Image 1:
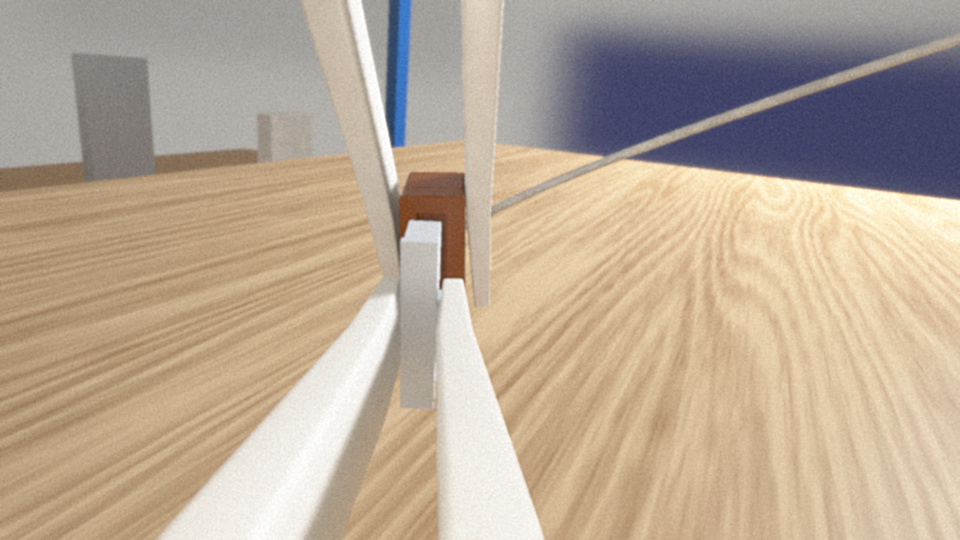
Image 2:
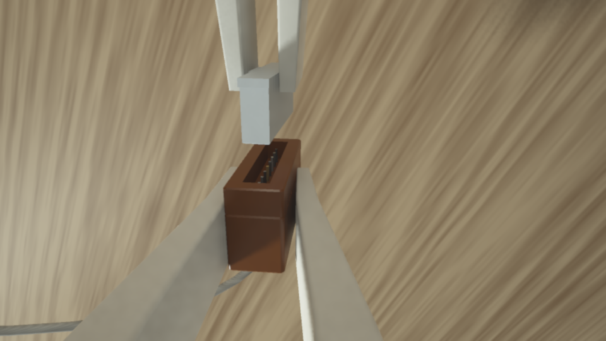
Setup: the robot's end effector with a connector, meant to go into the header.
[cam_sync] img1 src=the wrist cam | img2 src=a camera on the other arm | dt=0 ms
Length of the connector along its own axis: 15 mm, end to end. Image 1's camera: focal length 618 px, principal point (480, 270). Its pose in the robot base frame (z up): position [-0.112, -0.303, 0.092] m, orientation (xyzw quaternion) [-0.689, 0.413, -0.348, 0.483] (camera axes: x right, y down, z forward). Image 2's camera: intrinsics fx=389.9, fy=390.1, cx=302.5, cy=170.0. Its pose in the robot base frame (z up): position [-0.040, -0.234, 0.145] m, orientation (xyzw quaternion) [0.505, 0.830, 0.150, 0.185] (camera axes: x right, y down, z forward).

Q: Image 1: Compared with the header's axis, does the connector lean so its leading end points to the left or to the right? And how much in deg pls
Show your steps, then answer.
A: Leading end at (423, 297)
10 mm back along its center line: (420, 318)
If it were straight, that would be at (420, 318)
The difference has a component of 0.0 px to the left
At about 4.75 px/mm, that's 0.0 / 4.75 = 0.0 mm
Its back end leans asin(0.0 / 10) = 0° that way
Answer: 0°
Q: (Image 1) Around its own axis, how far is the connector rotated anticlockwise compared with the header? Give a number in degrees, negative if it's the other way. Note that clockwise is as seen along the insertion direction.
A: -2
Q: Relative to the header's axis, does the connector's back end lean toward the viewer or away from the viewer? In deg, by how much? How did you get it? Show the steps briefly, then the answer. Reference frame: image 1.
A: If it were straight, the connector would be seen about 26° from end-on
It's seen about 26° from end-on
Its back end leans 26 - 26 = 0°
Answer: 0°
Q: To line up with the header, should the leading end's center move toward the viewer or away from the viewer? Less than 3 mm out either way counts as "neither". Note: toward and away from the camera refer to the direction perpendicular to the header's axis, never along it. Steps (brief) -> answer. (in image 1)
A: Image 1: leading end at (423, 297), header at (432, 286)
Image 2: leading end at (271, 125), header at (268, 159)
Let g be the gap along the axis, d the offset away from image 1's camera, and s the offset to the right in image 1
s ≈ -1.6 mm
In image 1 it looks 3.0 mm out along the axis: 0.41 g + 0.91 d + 0.01 s = 3.0
In image 2 it looks 9.3 mm out along the axis: 0.95 g + 0.31 d + 0.11 s = 9.3
Solving: g = 10.4 mm, d = -1.4 mm
Answer: neither
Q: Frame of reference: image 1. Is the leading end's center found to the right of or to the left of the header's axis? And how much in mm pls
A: 1.6 mm left
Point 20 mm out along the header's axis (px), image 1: (426, 324)
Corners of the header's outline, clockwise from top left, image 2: (267, 141), (288, 141), (269, 183), (242, 182)
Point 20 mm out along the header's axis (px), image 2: (267, 90)
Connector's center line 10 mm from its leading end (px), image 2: (270, 89)
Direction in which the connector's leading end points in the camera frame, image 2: [-0.01, 0.94, 0.35]
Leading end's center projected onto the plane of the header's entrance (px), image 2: (272, 161)
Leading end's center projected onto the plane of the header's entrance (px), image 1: (427, 279)
